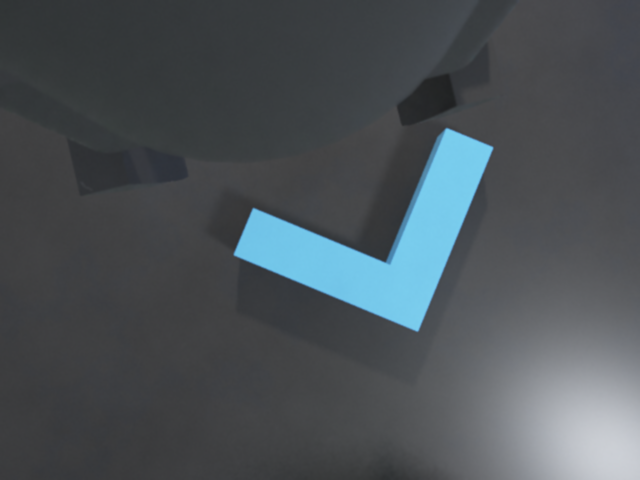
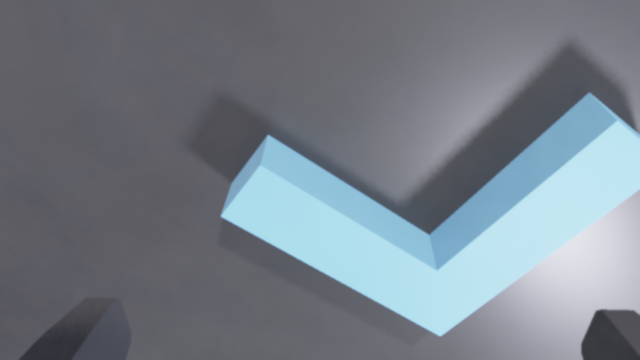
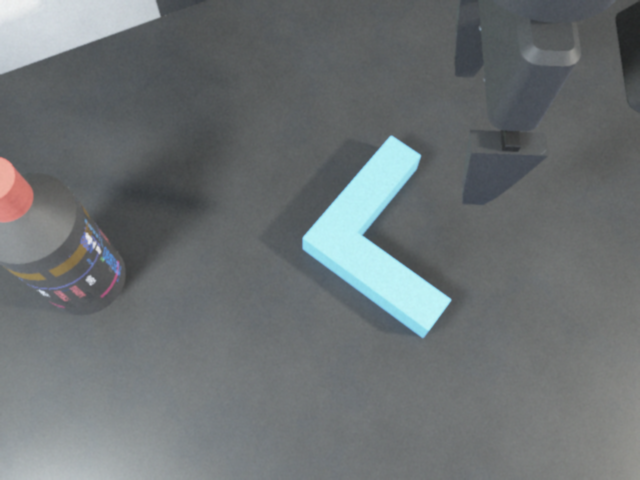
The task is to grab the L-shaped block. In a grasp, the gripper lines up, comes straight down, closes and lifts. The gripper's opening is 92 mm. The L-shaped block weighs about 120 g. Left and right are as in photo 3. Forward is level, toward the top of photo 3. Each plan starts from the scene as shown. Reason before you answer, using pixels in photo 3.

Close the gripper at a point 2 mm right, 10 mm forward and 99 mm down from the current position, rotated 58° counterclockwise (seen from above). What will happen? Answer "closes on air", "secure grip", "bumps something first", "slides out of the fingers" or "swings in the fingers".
Open fingertips: (392, 159) and (490, 217)
Their height above the table: 8 mm
Way in: a finger hits the L-shaped block at (391, 155).
Answer: bumps something first

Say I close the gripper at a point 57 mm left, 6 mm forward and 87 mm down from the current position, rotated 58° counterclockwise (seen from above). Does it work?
Open fingertips: (321, 157) and (420, 216)
Their height above the table: 19 mm
Way in: clear.
The fingers overlap it by 3 mm from their tips.
Width at the pads: 29 mm
Once gripped, the pads press on it head-on.
Weight: about 120 g
Center of mass: (373, 236), 39 mm horizontally from the middle of where it's gripped
The pads can hold that.
Answer: Yes.

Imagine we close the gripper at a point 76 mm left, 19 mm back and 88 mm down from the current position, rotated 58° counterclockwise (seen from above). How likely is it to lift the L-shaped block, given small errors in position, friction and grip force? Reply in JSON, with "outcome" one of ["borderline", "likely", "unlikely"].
Open fingertips: (298, 184) and (396, 246)
Their height above the table: 19 mm
Way in: clear.
The fingers overlap it by 4 mm from their tips.
Width at the pads: 29 mm
Once gripped, the pads press on it head-on.
Weight: about 120 g
Center of mass: (373, 236), 24 mm horizontally from the middle of where it's gripped
The pads can hold that.
Answer: {"outcome": "likely"}
